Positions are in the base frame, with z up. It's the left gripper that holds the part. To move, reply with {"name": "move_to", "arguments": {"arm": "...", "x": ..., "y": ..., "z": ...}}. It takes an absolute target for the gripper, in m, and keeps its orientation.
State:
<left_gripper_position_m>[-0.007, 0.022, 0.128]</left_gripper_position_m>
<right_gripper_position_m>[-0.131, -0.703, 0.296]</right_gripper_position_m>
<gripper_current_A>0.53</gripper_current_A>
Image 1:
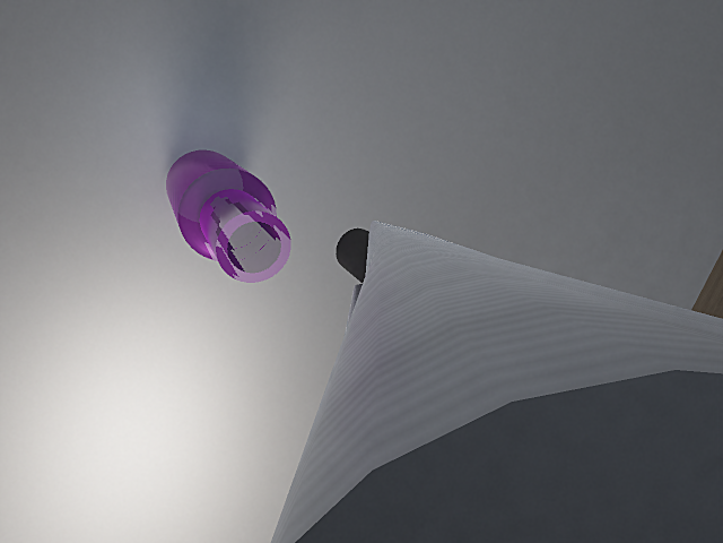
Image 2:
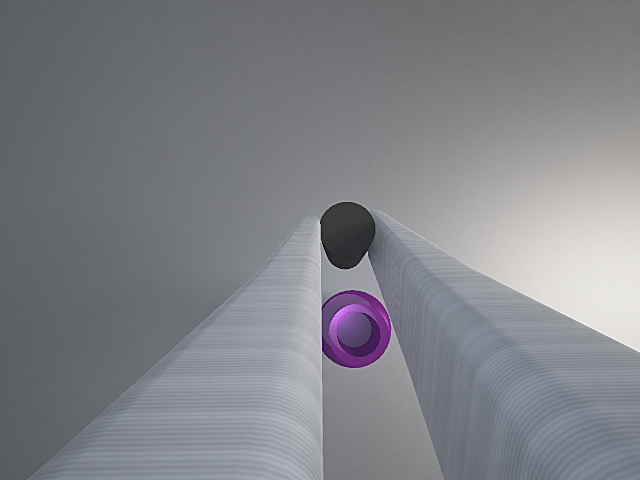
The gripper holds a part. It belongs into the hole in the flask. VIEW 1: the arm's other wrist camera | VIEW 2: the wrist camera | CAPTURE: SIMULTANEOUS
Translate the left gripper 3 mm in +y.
{"name": "move_to", "arguments": {"arm": "left", "x": -0.007, "y": 0.025, "z": 0.128}}
